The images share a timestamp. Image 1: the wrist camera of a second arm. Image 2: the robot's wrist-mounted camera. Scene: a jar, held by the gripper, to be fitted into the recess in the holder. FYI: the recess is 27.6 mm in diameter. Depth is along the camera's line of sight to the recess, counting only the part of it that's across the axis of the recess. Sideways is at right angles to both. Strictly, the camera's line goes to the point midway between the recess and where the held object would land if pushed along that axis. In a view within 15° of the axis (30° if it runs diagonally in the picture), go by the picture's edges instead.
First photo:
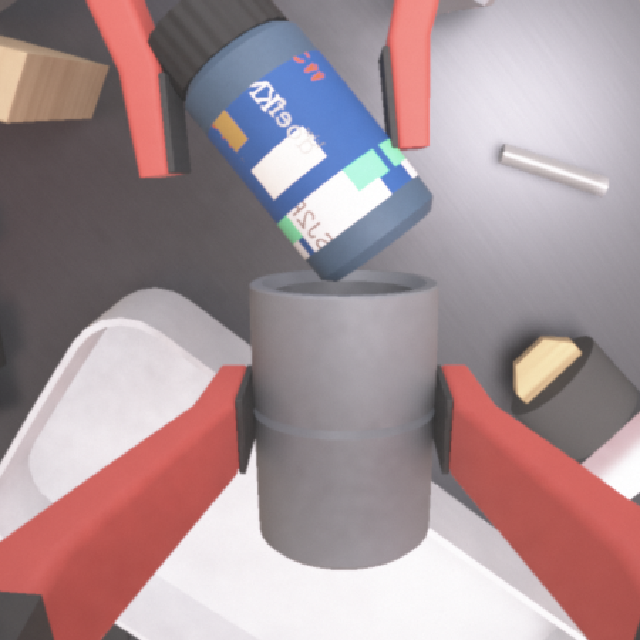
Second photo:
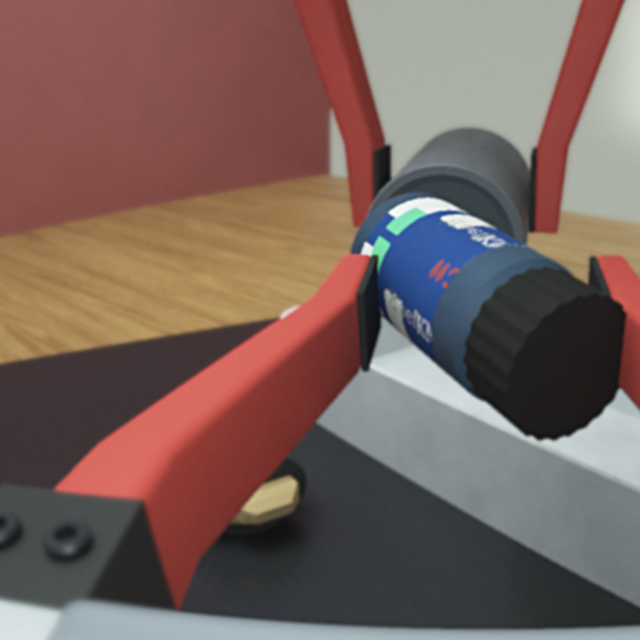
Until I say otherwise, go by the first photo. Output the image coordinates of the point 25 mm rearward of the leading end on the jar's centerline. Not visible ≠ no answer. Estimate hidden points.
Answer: (301, 141)
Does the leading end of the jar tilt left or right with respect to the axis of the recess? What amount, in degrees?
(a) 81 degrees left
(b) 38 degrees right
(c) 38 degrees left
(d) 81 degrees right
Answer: b
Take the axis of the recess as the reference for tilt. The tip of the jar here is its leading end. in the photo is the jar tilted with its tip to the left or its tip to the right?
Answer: right
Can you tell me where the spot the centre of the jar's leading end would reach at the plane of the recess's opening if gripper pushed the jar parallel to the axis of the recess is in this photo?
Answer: (382, 281)
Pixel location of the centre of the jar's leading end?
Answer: (383, 245)
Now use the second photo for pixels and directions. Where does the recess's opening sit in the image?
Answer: (443, 245)
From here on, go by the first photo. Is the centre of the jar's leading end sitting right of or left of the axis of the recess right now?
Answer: right
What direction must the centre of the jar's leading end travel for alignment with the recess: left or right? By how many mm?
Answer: 7.3 mm left
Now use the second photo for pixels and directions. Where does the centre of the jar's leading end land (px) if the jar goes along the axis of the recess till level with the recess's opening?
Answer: (409, 241)
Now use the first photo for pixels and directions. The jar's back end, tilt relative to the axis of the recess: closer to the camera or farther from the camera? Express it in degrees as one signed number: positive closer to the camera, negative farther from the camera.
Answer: -3
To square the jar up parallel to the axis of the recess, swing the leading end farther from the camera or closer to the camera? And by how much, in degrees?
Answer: 3 degrees farther
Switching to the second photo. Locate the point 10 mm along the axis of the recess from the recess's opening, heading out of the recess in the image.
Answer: (436, 259)
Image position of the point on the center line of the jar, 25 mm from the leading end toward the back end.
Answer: (464, 293)
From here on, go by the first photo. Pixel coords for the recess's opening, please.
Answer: (344, 281)
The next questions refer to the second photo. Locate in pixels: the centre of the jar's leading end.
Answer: (403, 251)
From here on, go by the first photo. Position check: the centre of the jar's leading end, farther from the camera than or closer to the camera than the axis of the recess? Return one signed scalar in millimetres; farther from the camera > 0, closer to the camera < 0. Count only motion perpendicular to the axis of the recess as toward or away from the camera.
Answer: -0.5
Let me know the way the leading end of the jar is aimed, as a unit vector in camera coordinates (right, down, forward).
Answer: [0.61, 0.77, 0.20]
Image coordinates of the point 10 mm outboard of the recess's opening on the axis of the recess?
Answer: (344, 229)
